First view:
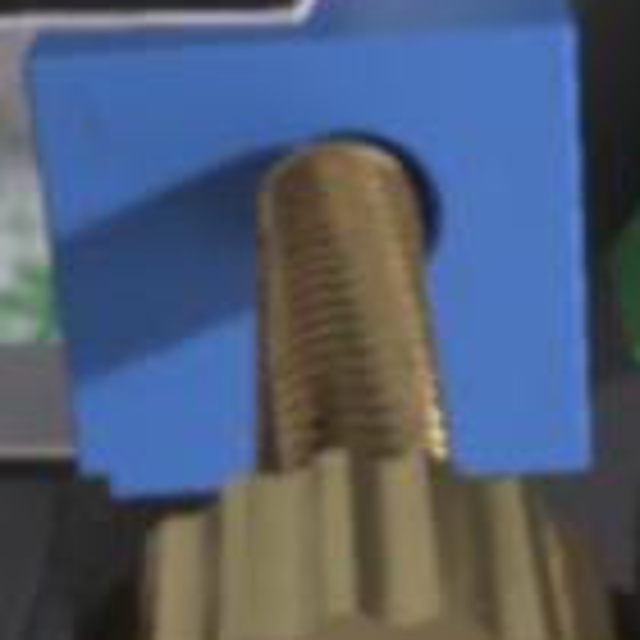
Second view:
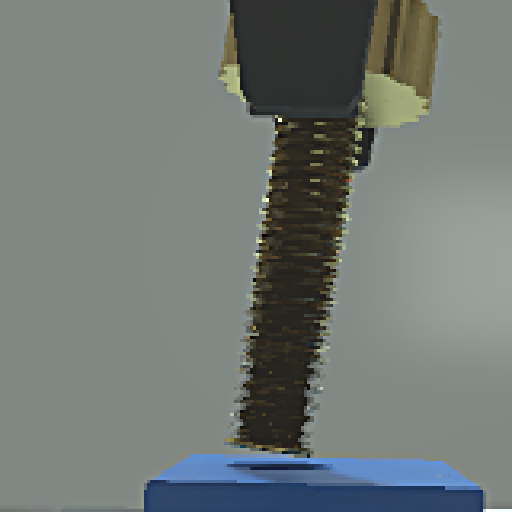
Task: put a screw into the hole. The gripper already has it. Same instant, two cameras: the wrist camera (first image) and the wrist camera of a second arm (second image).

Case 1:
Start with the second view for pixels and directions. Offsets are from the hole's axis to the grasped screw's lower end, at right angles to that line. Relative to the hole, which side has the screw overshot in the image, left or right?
Left
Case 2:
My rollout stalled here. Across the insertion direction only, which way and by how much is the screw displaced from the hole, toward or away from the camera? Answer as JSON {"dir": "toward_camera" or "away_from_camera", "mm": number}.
{"dir": "toward_camera", "mm": 0.8}
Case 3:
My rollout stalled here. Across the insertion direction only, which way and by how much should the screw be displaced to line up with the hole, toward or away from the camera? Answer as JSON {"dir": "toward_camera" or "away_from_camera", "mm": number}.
{"dir": "away_from_camera", "mm": 0.8}
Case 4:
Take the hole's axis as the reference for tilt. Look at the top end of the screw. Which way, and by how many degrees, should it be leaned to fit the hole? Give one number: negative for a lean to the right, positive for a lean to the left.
+7°
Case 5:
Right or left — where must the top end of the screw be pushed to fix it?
It must be pushed to the left.
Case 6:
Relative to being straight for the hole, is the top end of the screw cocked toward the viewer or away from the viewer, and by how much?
Away from the viewer, 3°
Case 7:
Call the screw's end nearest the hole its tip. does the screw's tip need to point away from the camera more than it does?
yes
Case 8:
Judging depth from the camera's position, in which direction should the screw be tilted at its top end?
Toward the camera's position
